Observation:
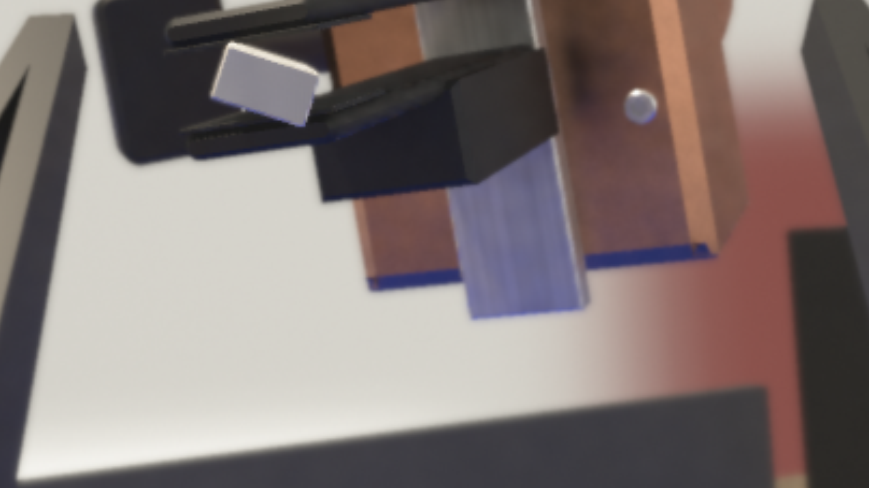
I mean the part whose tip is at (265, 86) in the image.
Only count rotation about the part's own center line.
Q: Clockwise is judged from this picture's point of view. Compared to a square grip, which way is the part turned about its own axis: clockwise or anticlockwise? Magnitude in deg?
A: clockwise, 28°
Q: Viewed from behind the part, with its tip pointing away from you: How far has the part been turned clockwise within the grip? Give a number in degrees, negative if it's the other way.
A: -28
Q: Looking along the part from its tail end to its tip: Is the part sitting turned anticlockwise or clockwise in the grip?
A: anticlockwise
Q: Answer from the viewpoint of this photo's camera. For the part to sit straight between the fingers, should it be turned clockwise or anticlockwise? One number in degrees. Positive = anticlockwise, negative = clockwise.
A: 28
